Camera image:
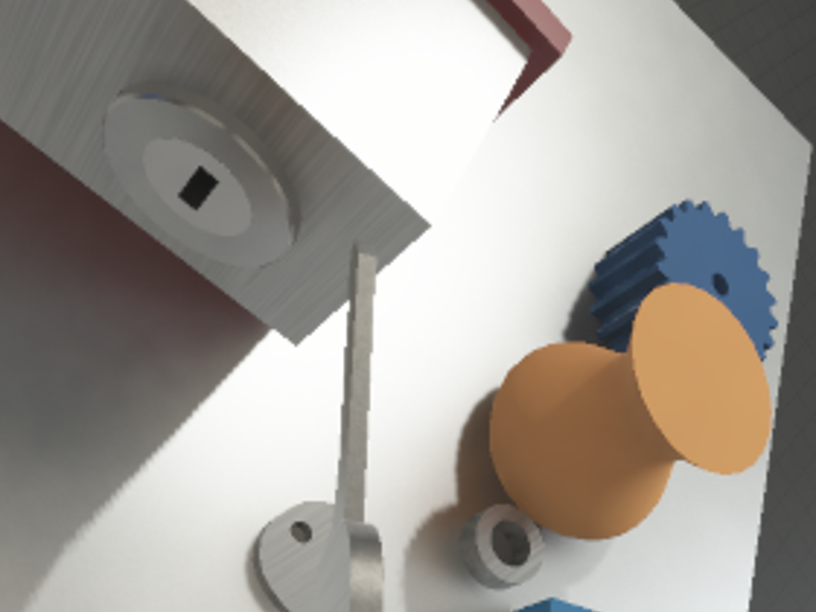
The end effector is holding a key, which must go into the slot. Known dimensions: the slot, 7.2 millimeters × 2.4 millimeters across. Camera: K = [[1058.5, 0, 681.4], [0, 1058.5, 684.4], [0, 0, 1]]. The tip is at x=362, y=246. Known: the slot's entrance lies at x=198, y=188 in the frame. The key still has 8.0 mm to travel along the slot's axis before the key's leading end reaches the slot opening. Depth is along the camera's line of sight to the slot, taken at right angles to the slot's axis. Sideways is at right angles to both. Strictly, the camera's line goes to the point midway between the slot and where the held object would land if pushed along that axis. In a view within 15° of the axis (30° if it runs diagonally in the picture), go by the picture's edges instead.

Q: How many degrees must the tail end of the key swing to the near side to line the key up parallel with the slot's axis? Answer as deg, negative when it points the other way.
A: +2

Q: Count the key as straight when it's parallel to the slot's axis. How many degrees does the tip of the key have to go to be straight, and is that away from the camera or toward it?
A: 2°, away from the camera

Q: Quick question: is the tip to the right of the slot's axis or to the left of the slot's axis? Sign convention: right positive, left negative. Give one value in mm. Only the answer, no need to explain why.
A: +16.2

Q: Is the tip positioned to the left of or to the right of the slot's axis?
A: Right

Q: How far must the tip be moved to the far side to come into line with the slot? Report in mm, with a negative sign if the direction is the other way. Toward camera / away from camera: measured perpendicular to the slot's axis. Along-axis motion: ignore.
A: +19.4

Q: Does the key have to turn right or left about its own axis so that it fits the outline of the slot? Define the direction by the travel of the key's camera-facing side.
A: Right

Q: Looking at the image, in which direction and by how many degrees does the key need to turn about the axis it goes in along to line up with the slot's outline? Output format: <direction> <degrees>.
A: clockwise 16

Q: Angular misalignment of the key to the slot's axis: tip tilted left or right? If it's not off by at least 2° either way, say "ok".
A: Left

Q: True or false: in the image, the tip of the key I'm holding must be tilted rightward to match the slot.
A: True
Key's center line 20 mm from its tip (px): x=353, y=421
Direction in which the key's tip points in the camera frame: [-0.02, -0.98, 0.21]
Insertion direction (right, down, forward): [0.26, -0.85, 0.45]
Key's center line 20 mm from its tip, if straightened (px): x=280, y=383
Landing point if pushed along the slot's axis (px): x=391, y=198
